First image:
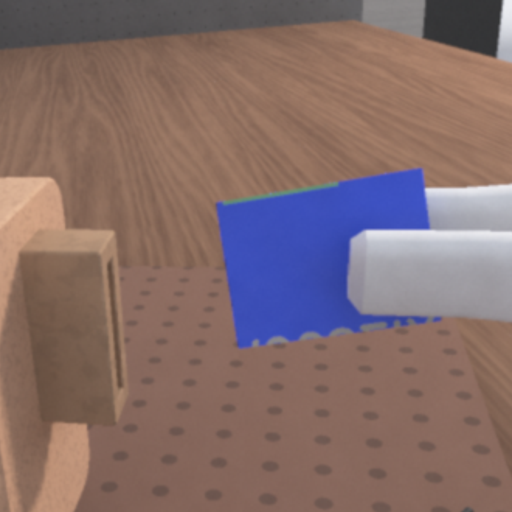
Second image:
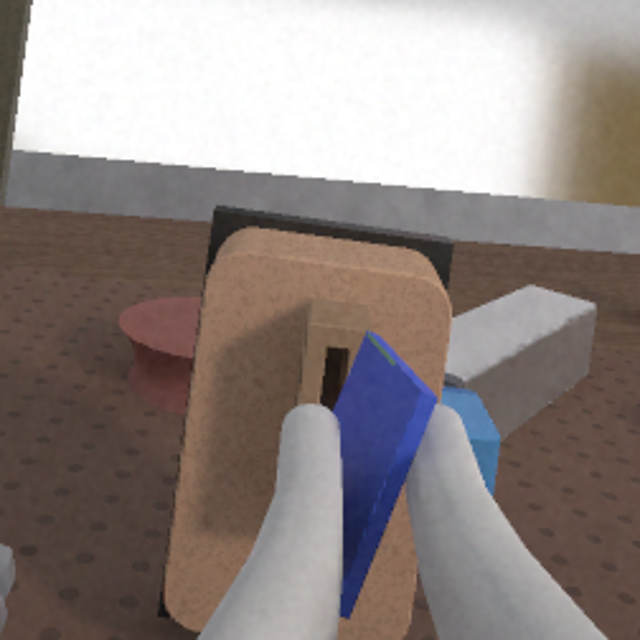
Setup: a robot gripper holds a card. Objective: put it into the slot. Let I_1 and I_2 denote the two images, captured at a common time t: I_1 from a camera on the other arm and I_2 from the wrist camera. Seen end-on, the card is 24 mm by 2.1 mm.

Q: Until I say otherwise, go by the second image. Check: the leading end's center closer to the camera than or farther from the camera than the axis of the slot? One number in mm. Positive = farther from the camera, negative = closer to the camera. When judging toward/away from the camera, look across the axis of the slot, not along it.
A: -10.3
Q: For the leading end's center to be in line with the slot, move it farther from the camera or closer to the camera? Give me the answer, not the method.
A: farther
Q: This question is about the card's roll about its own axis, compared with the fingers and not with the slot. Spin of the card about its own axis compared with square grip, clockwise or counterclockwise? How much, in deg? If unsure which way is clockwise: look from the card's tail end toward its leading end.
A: clockwise, 24.4°
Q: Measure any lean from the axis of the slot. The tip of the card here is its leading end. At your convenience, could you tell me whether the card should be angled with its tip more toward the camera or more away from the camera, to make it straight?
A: Toward
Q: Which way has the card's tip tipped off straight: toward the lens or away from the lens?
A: Away from the lens, by 6.5°.
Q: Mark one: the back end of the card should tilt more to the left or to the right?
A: left
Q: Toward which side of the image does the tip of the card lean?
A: Left
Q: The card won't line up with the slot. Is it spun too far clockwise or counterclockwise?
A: It's spun 17.0° too far clockwise.
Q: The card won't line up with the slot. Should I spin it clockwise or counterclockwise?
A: Spin it 17.0° counterclockwise.
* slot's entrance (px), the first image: (115, 329)
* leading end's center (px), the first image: (227, 275)
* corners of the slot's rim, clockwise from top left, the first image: (112, 257), (123, 387), (119, 398), (107, 265)
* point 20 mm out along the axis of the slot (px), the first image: (231, 333)
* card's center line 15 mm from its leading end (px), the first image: (320, 261)
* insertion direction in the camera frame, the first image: [-0.97, -0.02, 0.22]
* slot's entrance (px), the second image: (327, 426)
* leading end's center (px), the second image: (339, 413)
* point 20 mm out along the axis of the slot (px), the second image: (328, 488)
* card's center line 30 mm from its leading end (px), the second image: (382, 496)
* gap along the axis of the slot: 19.5 mm
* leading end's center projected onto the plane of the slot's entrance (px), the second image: (337, 363)
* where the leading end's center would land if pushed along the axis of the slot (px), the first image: (111, 273)
